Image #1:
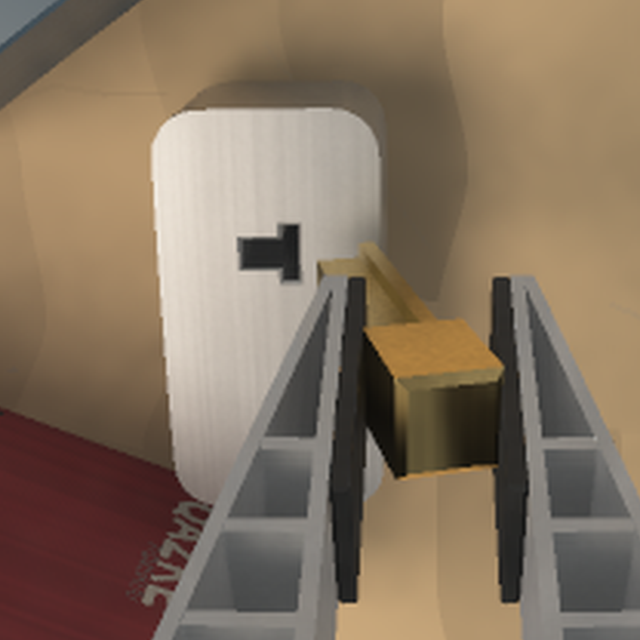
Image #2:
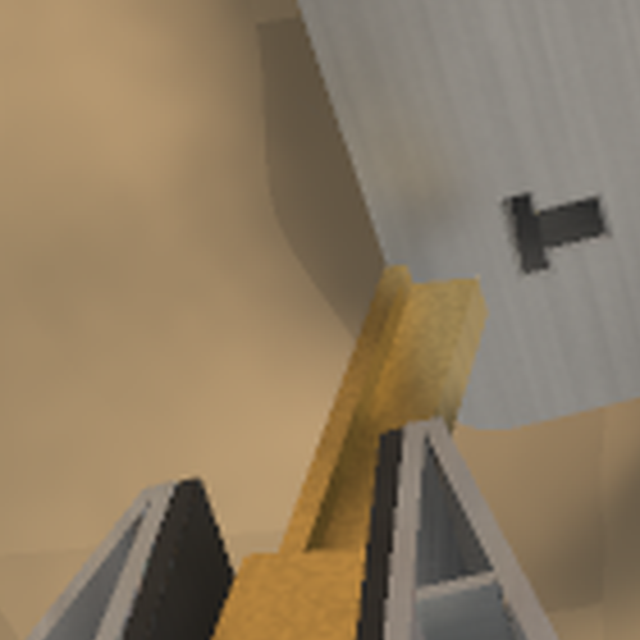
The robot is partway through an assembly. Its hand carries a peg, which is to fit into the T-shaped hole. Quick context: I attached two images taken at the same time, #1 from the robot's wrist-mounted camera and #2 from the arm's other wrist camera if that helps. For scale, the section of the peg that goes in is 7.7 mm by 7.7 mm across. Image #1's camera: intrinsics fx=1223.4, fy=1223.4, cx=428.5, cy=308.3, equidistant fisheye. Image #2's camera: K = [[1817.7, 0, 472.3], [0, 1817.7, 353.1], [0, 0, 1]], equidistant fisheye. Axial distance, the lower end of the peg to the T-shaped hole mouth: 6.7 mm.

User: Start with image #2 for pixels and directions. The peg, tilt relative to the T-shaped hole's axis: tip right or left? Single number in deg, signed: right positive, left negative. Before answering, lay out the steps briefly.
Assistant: Tip at (439, 299)
30 mm back along its center line: (357, 548)
If it were straight, that would be at (463, 533)
The difference has a component of 108.2 px left
At about 13.82 px/mm, that's 108.2 / 13.82 = 7.8 mm
Its rear end leans asin(7.8 / 30) = 15° that way, so its tip points right
So: 15
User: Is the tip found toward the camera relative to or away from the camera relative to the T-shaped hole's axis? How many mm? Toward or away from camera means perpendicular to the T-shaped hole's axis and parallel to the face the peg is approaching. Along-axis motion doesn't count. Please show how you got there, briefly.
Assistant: Image #2: tip at (439, 299), T-shaped hole at (558, 229)
Image #1: tip at (345, 271), T-shaped hole at (269, 254)
Let g be the gap along the axis, d the offset away from image #2's camera, and s the offset to the right in image #2
s ≈ -11.0 mm
In image #2 it looks 3.7 mm out along the axis: 0.54 g + 0.84 d + 0.05 s = 3.7
In image #1 it looks -1.8 mm out along the axis: 0.31 g - 0.9 d + 0.29 s = -1.8
Solving: g = 6.7 mm, d = 0.8 mm
So: 0.8 mm away
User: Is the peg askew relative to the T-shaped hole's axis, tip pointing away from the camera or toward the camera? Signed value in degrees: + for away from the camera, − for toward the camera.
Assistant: -2
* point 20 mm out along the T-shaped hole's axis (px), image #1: (249, 301)
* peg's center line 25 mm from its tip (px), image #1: (389, 336)
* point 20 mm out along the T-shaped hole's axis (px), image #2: (586, 364)
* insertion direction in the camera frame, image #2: [-0.07, -0.59, 0.81]
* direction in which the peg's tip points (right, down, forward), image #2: [0.19, -0.63, 0.76]
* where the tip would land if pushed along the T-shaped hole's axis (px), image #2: (435, 256)
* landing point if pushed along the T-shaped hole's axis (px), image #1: (348, 256)
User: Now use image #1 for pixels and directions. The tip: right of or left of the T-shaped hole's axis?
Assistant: right
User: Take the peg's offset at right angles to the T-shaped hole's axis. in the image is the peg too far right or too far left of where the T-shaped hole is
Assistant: too far right
